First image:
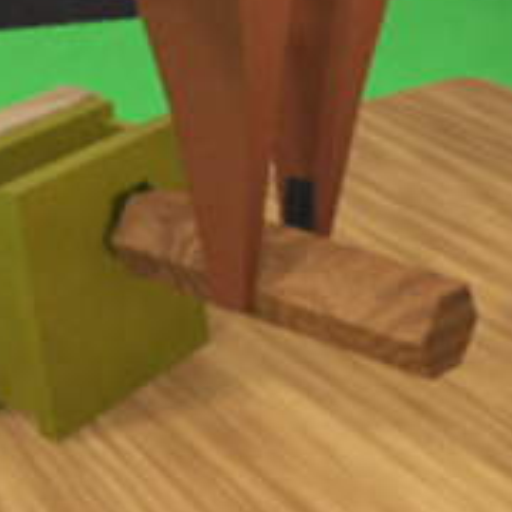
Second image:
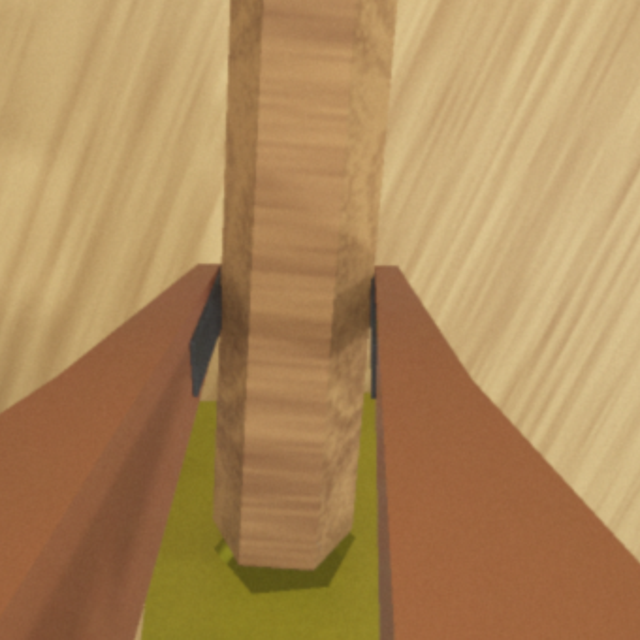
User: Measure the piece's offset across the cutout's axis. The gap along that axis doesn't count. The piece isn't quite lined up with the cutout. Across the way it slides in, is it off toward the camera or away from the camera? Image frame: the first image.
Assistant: away
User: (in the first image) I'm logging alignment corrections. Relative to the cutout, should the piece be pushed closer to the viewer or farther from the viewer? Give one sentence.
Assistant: It should be pushed closer to the viewer.
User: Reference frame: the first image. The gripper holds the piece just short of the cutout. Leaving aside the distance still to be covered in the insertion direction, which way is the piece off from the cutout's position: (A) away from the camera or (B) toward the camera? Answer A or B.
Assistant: A
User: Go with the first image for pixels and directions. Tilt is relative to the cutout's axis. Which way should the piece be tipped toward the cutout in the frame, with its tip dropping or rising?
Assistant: dropping
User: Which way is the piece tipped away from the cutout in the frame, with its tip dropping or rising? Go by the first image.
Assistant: rising
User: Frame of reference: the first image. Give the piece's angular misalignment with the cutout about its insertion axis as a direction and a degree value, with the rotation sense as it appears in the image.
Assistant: clockwise 9.3 deg
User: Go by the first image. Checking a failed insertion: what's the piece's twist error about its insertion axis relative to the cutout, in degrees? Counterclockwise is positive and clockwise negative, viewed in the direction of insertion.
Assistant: -9.3°
